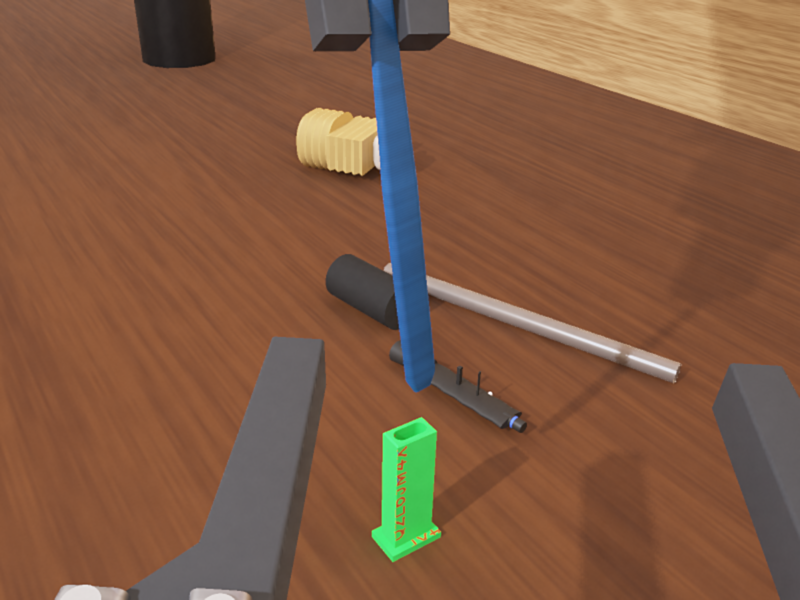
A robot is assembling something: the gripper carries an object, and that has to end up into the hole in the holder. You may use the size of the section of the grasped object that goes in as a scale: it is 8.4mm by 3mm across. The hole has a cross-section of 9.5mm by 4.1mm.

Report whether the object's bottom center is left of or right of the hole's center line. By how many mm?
2.5 mm right
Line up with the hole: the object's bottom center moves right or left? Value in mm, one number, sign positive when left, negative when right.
2.5
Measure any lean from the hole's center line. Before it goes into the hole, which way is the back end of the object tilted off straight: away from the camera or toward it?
The back end is tilted 5° toward the camera.
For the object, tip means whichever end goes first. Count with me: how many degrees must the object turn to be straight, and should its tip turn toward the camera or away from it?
5 degrees, toward the camera.
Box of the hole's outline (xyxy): [393, 422, 426, 440]
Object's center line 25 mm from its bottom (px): [413, 306]
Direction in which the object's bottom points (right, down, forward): [0.09, 0.81, 0.58]
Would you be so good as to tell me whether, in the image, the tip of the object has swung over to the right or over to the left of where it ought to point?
It has swung 7° over to the right.
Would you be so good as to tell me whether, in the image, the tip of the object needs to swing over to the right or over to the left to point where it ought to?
It needs to swing 7° over to the left.
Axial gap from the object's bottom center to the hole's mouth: 11.8 mm
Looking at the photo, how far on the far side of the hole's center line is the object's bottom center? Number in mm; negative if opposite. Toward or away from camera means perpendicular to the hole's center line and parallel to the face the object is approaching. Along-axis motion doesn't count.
3.1
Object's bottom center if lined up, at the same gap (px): [411, 394]
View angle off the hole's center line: 50 deg
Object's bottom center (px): [421, 386]
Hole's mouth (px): [410, 431]
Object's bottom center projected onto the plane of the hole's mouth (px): [420, 423]
